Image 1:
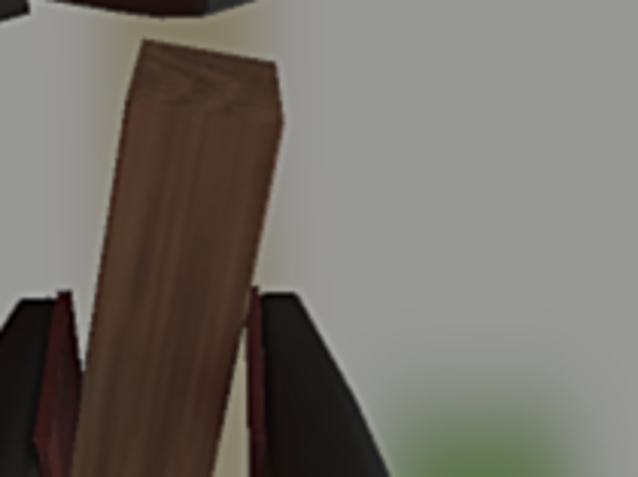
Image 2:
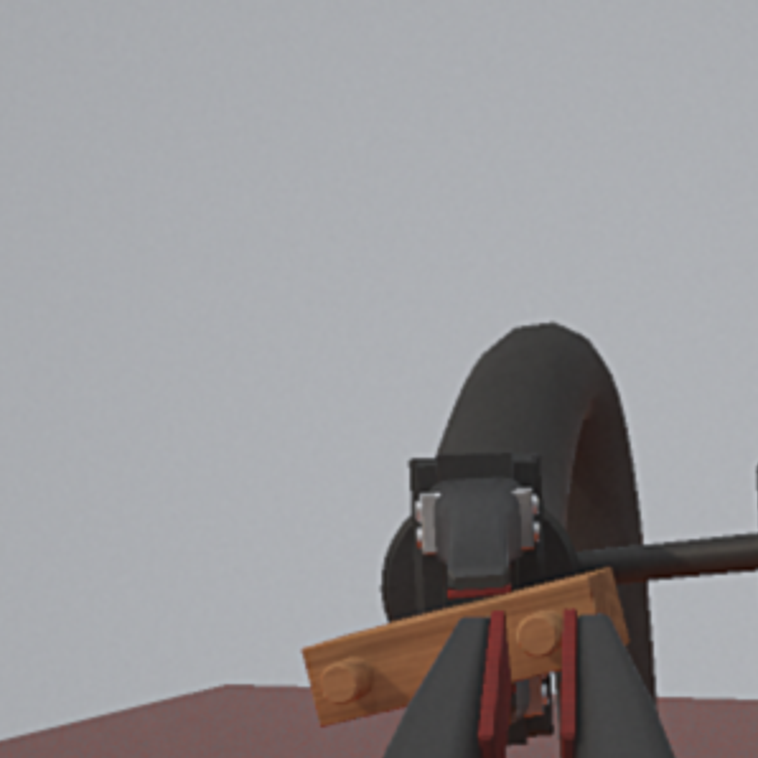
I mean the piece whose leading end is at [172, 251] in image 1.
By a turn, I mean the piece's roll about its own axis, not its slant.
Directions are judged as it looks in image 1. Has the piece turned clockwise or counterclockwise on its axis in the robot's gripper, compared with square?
Clockwise
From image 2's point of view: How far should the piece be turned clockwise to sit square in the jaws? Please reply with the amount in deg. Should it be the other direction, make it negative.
12
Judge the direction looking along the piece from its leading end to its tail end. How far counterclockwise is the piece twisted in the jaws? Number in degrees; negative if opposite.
12
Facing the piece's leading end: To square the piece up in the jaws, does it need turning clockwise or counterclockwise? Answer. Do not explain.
Clockwise
